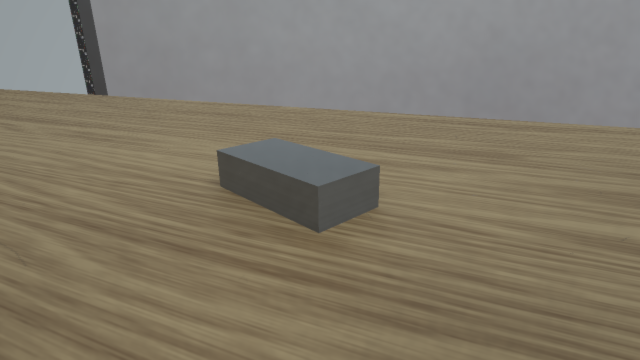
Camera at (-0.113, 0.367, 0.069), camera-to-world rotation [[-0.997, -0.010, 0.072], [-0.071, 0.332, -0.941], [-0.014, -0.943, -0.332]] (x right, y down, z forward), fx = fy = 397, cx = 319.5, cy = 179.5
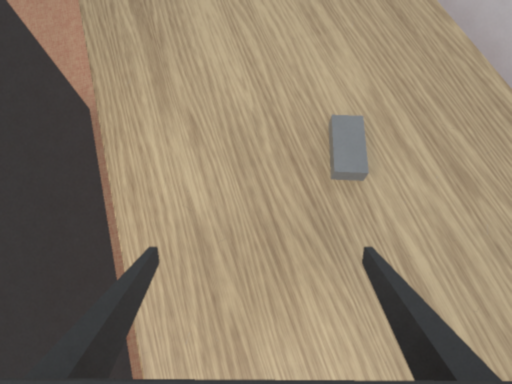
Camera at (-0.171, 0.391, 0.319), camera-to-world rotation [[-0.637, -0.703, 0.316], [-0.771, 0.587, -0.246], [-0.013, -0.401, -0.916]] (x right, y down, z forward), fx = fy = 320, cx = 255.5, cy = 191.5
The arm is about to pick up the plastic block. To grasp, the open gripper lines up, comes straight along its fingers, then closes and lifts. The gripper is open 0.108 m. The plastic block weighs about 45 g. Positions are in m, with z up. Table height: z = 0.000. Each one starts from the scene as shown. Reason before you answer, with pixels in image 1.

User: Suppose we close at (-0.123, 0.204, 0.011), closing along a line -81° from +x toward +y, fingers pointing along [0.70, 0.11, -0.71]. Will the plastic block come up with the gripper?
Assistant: Open fingertips: (351, 149) and (408, 241)
Their height above the table: 0.011 m
Way in: clear.
The fingers overlap it by 0.008 m from their tips.
They meet a corner or a slope.
That's too steep for friction to hold.
Answer: No.

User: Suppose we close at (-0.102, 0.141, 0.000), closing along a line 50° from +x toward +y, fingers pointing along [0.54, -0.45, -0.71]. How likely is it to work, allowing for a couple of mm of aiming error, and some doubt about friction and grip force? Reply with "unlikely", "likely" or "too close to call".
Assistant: Open fingertips: (257, 186) and (382, 145)
Their height above the table: 0.000 m
Way in: a finger hits the plastic block at (283, 161).
Answer: unlikely

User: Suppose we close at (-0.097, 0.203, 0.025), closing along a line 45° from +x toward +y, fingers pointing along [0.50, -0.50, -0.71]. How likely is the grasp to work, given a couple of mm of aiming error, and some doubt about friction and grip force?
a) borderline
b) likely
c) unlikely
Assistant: Open fingertips: (189, 179) and (391, 131)
Their height above the table: 0.025 m
Way in: clear.
Between the pads: nothing. They close 0.002 m to the side of it.
Answer: c

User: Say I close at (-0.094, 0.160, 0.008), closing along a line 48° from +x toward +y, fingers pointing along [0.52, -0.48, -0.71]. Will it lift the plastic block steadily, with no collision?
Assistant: Open fingertips: (226, 183) and (375, 141)
Their height above the table: 0.008 m
Way in: clear.
The fingers overlap it by 0.021 m from their tips.
Width at the pads: 0.035 m
Once gripped, the pads press on it head-on.
Weight: about 45 g
Center of mass: (292, 176)
The pads can hold that.
Answer: Yes

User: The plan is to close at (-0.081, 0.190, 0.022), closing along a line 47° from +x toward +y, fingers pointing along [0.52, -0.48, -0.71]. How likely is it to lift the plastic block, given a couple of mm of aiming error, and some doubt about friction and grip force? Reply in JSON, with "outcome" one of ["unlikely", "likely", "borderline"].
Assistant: Open fingertips: (167, 174) and (358, 130)
Their height above the table: 0.022 m
Way in: clear.
The fingers overlap it by 0.001 m from their tips.
They meet a corner or a slope.
That's too steep for friction to hold.
Answer: {"outcome": "unlikely"}
